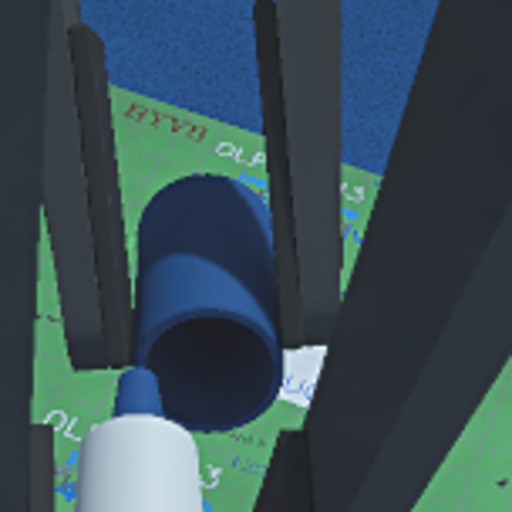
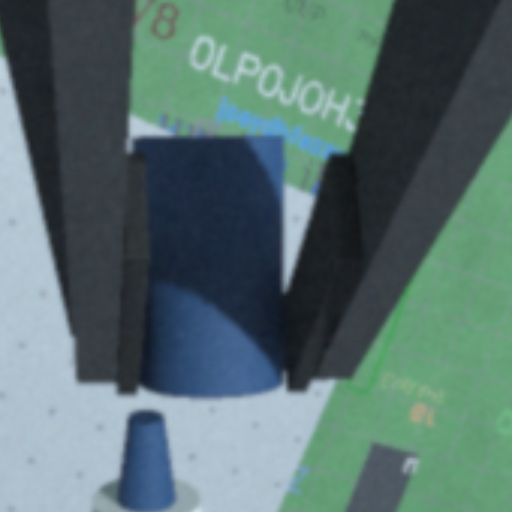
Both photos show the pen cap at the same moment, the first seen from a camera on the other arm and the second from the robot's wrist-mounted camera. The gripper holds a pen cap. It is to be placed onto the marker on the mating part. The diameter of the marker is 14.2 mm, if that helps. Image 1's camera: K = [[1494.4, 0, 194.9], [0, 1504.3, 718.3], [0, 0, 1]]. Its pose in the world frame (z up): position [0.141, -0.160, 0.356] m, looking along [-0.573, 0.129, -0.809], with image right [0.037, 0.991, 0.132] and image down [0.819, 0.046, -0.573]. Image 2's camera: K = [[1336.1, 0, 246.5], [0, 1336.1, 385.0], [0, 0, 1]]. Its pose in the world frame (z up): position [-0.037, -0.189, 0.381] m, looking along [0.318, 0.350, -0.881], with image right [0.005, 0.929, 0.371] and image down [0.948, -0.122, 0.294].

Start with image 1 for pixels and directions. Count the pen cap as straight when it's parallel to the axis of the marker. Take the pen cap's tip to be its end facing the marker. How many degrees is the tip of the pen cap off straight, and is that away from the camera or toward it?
11°, toward the camera
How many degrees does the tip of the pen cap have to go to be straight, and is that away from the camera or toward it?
11°, away from the camera
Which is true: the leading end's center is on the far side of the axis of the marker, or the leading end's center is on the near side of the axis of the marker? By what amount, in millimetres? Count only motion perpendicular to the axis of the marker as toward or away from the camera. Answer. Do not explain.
Far side, 2 mm
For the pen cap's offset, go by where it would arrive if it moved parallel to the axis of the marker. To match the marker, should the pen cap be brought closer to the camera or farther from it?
Closer
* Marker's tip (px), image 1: [137, 381]
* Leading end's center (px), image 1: [209, 373]
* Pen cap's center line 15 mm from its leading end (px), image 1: [207, 298]
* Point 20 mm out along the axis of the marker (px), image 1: [136, 253]
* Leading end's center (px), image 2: [211, 383]
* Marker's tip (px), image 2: [146, 416]
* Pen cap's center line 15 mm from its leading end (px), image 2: [209, 255]
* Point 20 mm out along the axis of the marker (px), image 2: [145, 249]
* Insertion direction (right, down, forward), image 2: [-0.02, 0.92, 0.39]
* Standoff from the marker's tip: 3 mm
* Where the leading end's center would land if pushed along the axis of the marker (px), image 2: [211, 405]
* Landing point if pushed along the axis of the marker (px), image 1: [209, 391]
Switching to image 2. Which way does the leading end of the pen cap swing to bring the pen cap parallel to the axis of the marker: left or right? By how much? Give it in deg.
Left, 1°
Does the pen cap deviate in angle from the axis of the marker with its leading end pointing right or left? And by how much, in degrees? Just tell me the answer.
Right, 1°
